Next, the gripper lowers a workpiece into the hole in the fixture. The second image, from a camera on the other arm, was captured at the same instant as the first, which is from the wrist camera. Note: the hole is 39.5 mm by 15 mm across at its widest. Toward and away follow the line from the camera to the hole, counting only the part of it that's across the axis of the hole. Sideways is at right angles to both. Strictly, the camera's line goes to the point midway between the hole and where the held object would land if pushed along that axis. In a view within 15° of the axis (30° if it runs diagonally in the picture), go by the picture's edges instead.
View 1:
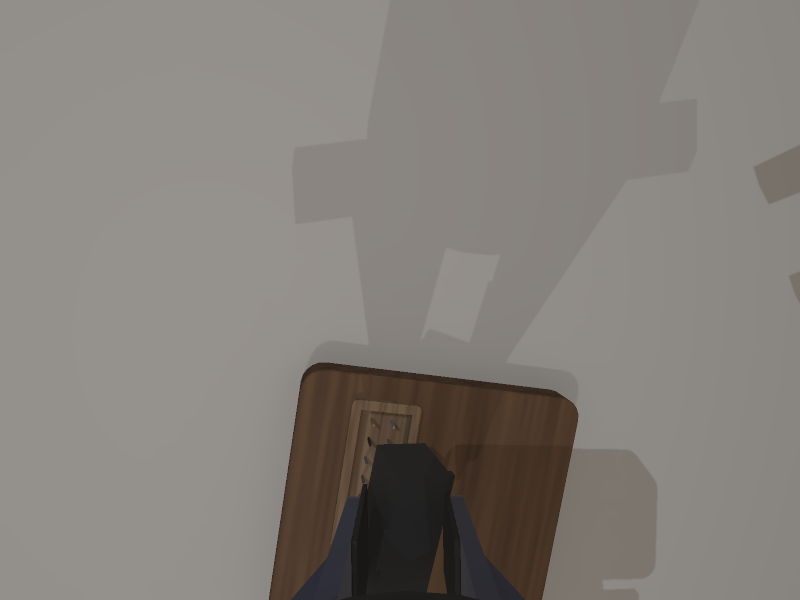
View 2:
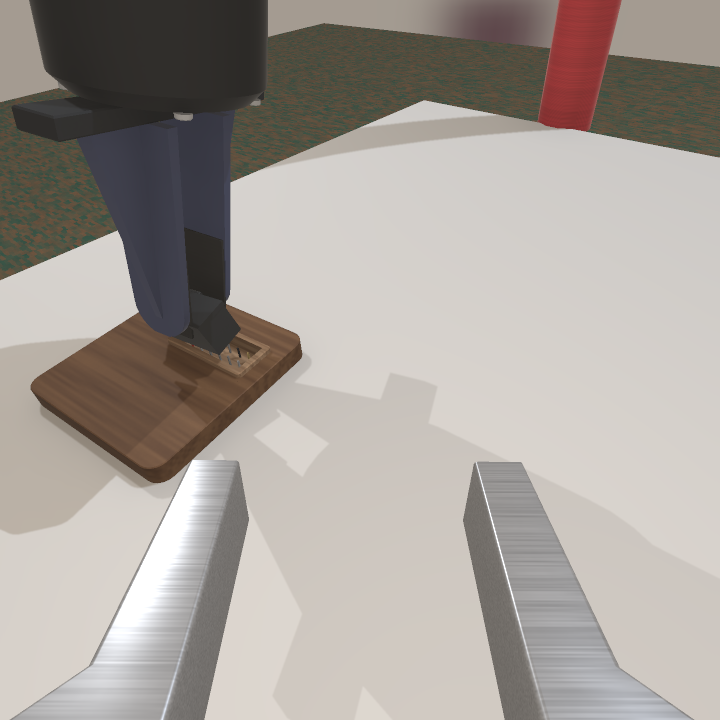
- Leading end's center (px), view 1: [387, 505]
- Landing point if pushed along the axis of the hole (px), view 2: [204, 342]
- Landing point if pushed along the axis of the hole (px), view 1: [384, 494]
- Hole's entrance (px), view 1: [376, 477]
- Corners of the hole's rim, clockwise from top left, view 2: [174, 337], [199, 319], [262, 348], [237, 368]
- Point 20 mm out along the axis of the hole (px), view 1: [385, 512]

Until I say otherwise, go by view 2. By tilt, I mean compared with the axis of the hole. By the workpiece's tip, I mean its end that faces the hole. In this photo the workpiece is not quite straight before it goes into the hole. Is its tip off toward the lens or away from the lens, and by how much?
Away from the lens, 2°

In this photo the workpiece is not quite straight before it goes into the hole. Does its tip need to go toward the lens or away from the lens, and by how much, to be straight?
Toward the lens, 2°
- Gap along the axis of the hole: 6.5 mm

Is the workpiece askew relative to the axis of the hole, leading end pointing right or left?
Right
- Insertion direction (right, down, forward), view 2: [0.05, 0.73, 0.68]
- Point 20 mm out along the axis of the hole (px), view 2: [205, 305]
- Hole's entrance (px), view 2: [217, 342]

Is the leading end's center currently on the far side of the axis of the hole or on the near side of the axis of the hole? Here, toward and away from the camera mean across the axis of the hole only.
Far side

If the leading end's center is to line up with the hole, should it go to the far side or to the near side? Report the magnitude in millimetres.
Near side, 2.3 mm

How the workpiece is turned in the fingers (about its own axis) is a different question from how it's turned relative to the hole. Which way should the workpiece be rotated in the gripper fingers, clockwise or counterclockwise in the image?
Counterclockwise
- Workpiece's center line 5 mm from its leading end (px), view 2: [194, 323]
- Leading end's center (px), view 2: [200, 331]
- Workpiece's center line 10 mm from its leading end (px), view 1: [401, 528]

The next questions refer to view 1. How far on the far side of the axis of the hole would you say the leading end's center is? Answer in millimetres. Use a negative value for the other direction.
+5.7

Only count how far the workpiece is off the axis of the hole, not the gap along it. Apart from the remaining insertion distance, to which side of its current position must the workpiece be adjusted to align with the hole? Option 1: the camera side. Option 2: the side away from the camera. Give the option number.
1
